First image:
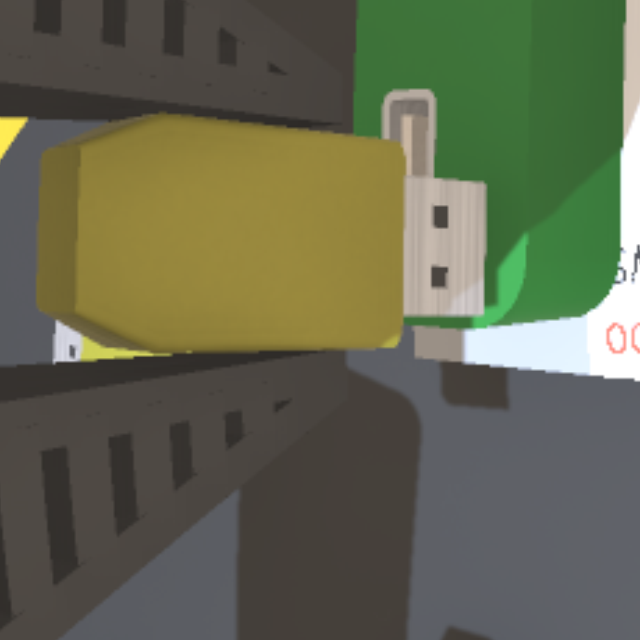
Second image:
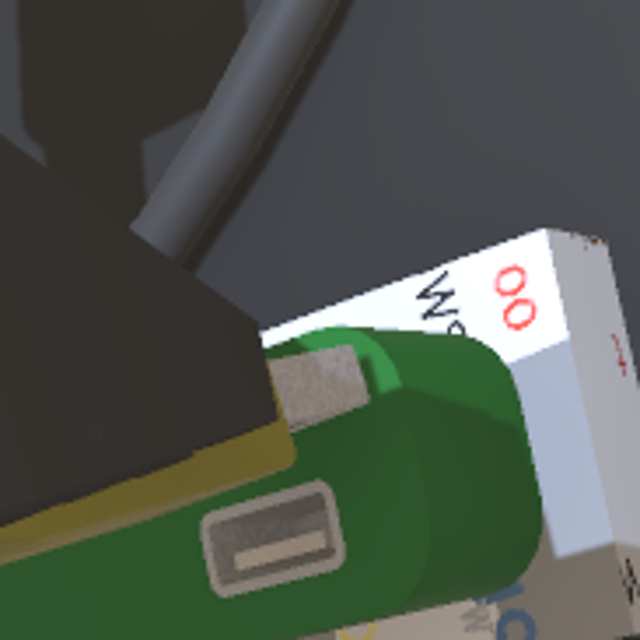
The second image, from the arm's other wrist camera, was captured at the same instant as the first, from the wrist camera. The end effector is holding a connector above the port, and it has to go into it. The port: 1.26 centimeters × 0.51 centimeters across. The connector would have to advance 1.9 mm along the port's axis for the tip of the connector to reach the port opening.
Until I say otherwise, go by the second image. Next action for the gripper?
Tilt the connector's rear end 9° toward the top of the picture, pivoting on its leading end. Roll it 2° clockwise, as seen from its rear end. Shift the connector 10.9 mm toward the bottom of the picture and 6.0 mm further from the camera. Then guide it straight in.
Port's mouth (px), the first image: x=407, y=164
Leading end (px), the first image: x=470, y=249
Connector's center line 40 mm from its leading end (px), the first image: x=69, y=230
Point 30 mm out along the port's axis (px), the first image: x=162, y=152
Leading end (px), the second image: x=305, y=395
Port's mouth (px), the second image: x=270, y=540
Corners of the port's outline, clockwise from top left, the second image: x=207, y=524, x=323, y=490, x=337, y=556, x=220, y=587
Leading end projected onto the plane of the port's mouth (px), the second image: x=321, y=395
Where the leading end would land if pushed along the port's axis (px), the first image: x=483, y=249
